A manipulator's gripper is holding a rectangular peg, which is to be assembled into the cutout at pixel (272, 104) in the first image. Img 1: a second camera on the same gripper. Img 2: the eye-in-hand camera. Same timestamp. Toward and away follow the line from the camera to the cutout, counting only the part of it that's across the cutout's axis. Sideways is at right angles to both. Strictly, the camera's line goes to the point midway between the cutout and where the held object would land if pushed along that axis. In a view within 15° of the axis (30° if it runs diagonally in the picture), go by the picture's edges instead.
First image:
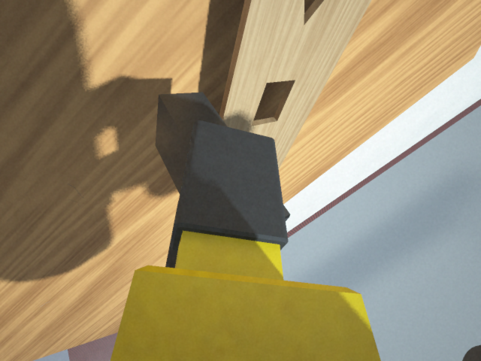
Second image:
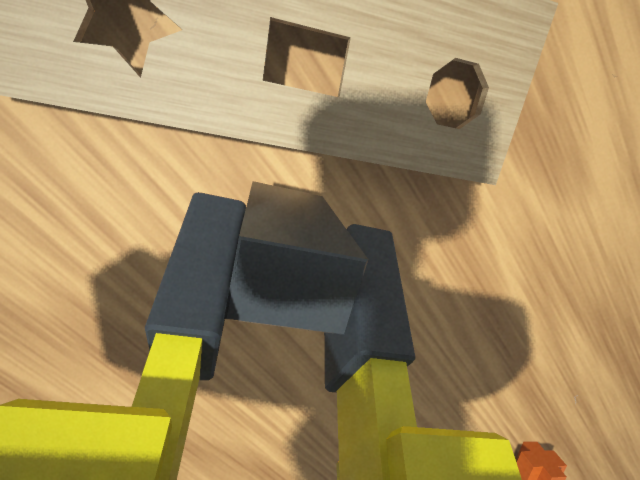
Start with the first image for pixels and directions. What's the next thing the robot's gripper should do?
Twist the rectangular peg 3° counterclockwise, as seen from its back end. Move the rectangular peg 31.1 mm right and 26.8 mm farther from the camera. Then slide it straight in.
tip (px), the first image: [177, 119]
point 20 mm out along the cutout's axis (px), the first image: [301, 136]
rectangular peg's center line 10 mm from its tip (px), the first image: [189, 139]
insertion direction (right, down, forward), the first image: [-0.49, -0.75, 0.45]
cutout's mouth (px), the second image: [306, 59]
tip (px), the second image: [283, 212]
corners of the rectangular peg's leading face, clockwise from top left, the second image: [252, 180], [322, 195], [311, 240], [243, 228]
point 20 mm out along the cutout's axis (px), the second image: [317, 42]
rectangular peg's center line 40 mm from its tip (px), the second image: [292, 266]
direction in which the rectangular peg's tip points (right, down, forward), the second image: [-0.14, -0.33, 0.93]
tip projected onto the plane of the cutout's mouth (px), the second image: [283, 212]
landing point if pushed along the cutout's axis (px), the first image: [177, 118]
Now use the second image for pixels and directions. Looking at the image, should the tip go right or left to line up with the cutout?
right
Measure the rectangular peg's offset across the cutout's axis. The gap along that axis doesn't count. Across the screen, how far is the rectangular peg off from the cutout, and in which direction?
7.5 mm to the left
